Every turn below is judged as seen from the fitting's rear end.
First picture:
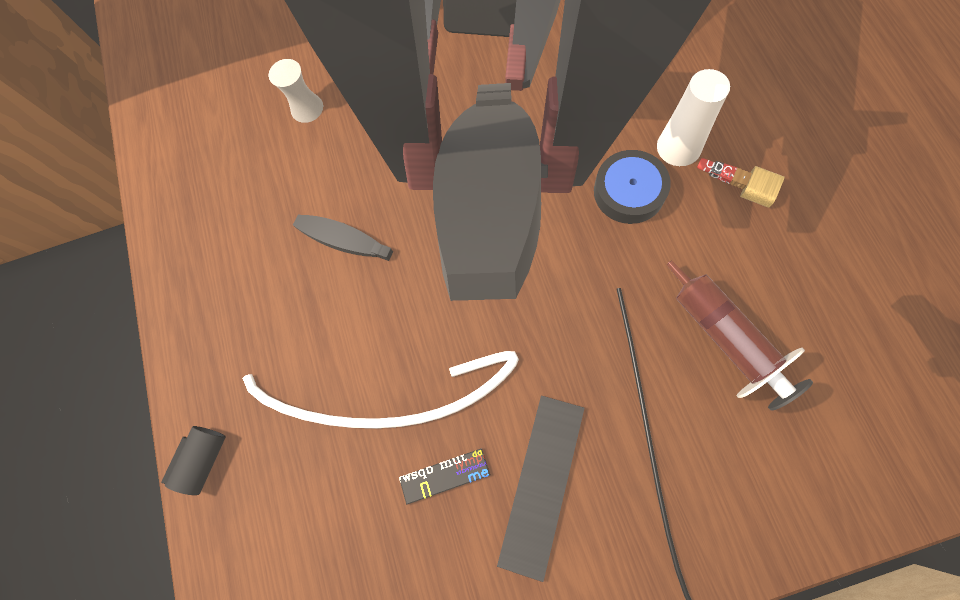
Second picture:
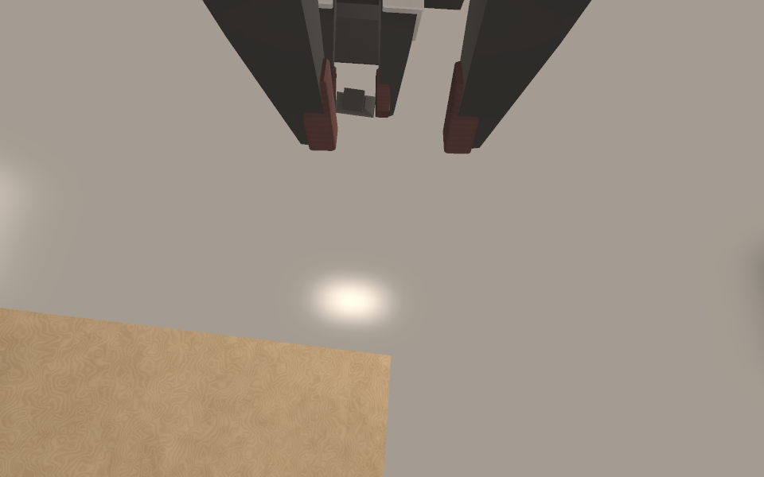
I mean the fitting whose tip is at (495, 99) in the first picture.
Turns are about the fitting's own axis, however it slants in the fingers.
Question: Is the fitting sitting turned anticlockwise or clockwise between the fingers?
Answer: Anticlockwise
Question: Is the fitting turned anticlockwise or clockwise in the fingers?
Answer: Anticlockwise
